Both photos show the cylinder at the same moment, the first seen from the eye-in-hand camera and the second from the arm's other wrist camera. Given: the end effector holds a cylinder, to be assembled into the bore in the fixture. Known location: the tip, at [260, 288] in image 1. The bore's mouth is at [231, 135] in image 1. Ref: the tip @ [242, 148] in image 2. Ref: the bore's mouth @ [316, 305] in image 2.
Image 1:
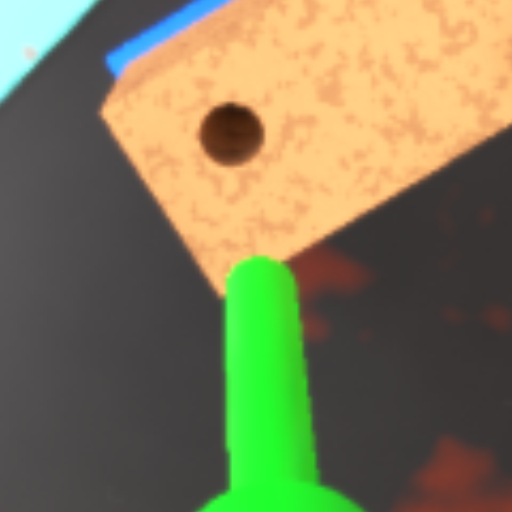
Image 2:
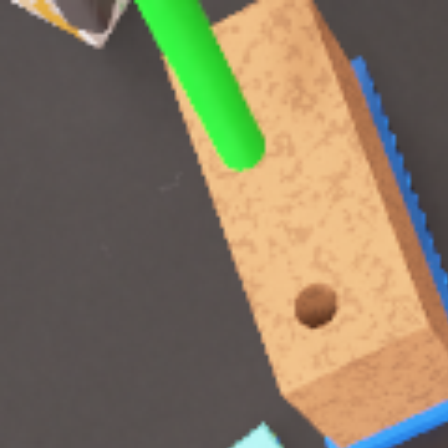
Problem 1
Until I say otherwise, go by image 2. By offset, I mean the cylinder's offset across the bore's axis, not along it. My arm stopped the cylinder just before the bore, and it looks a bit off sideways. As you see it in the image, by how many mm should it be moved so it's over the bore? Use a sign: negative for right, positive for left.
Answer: +4.7 mm

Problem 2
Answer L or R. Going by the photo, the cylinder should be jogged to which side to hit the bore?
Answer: L

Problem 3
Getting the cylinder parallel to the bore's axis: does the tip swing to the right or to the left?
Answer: Right

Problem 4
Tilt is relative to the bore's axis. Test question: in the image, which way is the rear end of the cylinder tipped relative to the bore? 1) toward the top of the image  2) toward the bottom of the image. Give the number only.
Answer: 1

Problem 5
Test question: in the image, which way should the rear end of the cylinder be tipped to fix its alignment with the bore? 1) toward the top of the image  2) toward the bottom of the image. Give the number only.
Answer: 2

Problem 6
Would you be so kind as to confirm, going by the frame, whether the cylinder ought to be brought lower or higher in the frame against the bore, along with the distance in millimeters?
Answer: Lower, 3.3 mm
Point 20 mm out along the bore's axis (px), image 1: [222, 180]
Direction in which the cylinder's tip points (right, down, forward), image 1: [-0.08, -0.16, 0.98]
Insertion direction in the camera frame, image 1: [-0.03, -0.06, 1.00]
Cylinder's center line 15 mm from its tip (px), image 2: [209, 83]
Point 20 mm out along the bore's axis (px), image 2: [269, 251]
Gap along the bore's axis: 42.5 mm
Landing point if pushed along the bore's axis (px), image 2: [347, 279]
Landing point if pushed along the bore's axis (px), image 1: [272, 172]

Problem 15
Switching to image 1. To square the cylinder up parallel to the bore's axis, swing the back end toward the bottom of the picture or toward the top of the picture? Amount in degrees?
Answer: 6° up

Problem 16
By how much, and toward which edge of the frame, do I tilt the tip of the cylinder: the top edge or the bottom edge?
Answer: 6° toward the bottom edge
